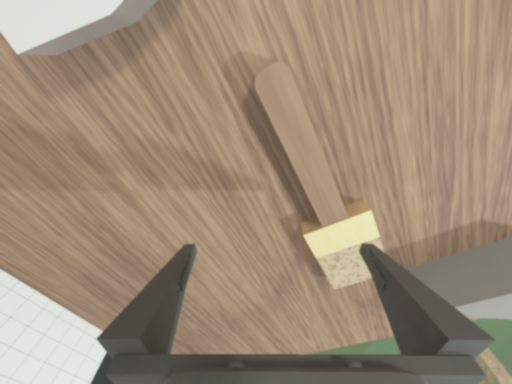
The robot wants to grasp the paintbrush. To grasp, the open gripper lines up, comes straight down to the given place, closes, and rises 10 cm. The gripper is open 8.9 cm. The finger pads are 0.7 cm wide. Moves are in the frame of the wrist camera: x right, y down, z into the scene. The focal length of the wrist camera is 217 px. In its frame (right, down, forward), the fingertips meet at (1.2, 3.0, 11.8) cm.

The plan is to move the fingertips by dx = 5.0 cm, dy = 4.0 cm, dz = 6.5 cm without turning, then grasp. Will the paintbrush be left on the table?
Yes.

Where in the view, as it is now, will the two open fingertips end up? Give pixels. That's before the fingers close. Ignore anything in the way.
(276, 274) and (382, 274)

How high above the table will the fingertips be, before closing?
0.7 cm
